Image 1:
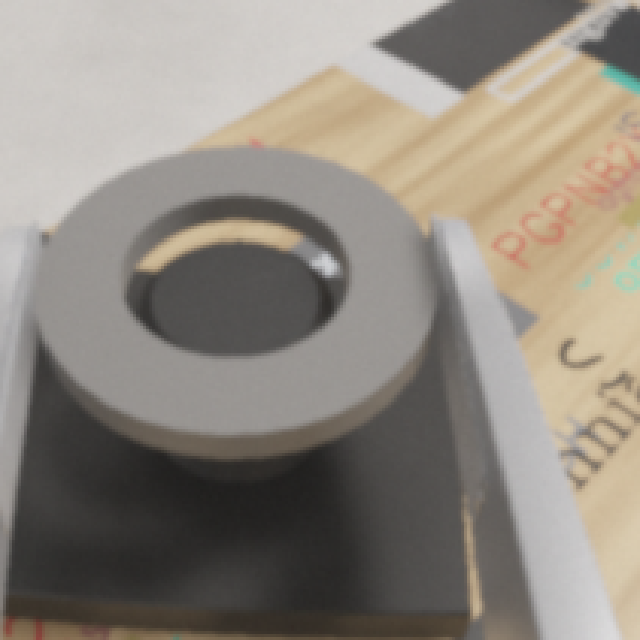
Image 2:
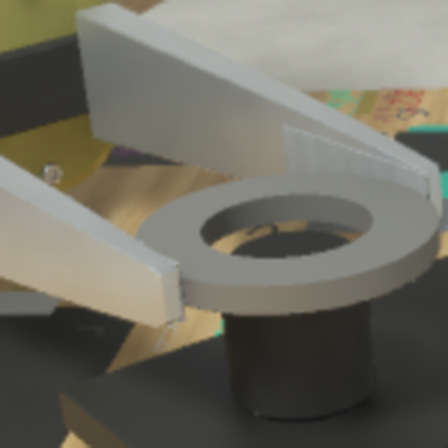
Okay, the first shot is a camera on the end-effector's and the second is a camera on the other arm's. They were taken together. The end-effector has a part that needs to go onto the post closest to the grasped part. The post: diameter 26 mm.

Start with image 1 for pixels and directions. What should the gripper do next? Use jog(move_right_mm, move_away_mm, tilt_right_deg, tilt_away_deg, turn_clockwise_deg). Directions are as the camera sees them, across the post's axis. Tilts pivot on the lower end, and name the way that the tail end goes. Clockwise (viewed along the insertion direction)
jog(-0.1, 0.5, 0, 0, 0)
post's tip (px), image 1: (235, 296)
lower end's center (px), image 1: (236, 297)
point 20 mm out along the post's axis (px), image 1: (231, 179)
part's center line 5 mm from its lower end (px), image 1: (235, 270)
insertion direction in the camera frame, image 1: [0.01, 0.75, 0.66]
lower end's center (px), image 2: (289, 252)
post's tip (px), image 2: (291, 254)
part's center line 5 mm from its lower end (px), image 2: (286, 224)
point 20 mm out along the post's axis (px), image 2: (281, 141)
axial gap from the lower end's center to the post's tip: 0.3 mm
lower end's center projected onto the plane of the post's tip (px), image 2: (289, 254)
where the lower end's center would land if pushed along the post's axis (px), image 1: (236, 299)
